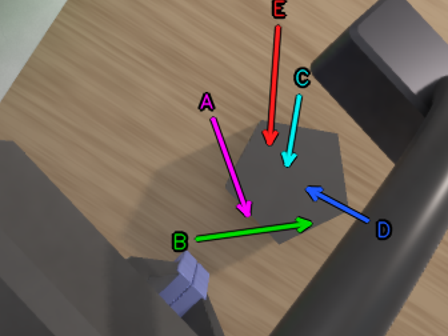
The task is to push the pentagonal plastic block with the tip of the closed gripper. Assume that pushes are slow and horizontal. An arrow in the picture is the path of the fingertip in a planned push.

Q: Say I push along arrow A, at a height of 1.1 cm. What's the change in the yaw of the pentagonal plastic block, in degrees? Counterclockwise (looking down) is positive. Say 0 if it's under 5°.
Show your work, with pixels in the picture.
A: The push goes from (213, 119) to (247, 214).
In the picture, it goes mostly down.
The center of mass is at (287, 177).
The push's line passes left of the center of mass.
Pushing down, left of the center of mass, turns it counterclockwise.
Answer: 38
